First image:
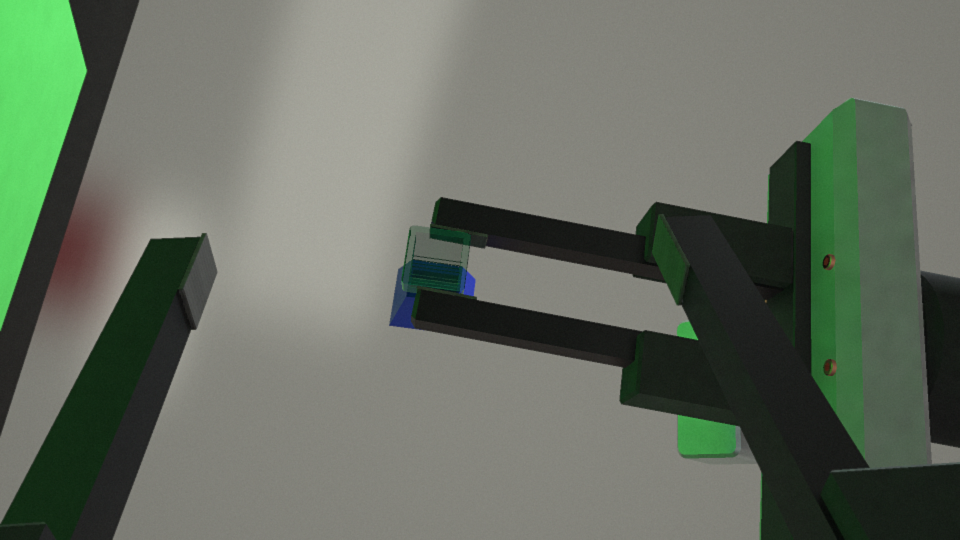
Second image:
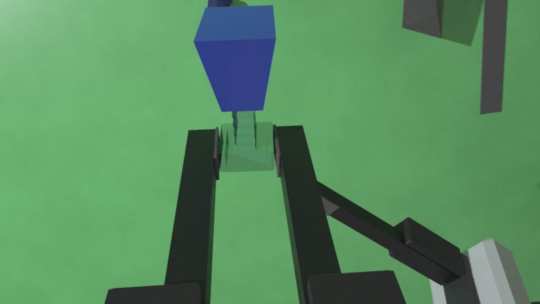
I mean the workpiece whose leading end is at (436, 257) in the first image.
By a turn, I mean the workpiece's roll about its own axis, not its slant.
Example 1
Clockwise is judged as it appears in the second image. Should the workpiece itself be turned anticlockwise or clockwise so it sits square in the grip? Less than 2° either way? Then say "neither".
anticlockwise
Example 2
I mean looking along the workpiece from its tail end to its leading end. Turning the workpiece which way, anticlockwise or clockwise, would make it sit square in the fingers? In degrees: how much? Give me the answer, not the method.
3° anticlockwise
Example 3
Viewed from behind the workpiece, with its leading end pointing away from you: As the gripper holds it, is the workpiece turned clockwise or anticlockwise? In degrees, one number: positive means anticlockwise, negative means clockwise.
-3
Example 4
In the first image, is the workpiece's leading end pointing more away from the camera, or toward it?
toward
